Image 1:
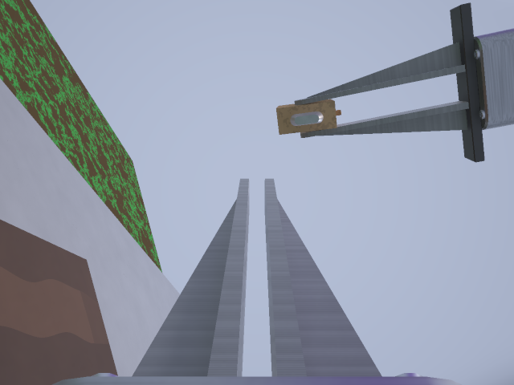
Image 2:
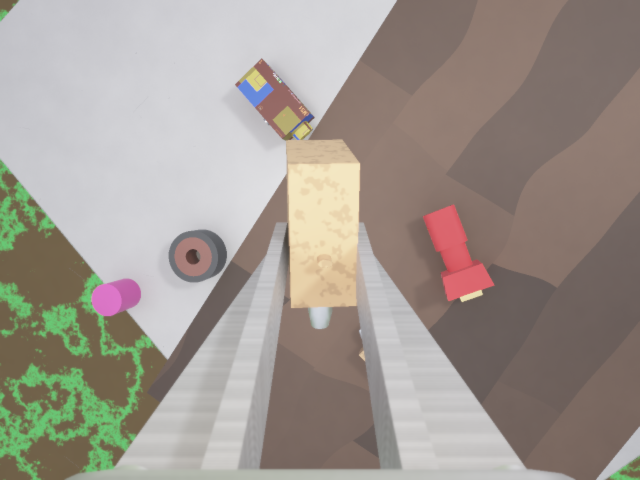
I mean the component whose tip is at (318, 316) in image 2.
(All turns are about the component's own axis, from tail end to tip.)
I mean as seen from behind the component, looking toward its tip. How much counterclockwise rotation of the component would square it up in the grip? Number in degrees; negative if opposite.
-4.2
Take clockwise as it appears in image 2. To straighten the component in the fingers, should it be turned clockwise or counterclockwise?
Clockwise
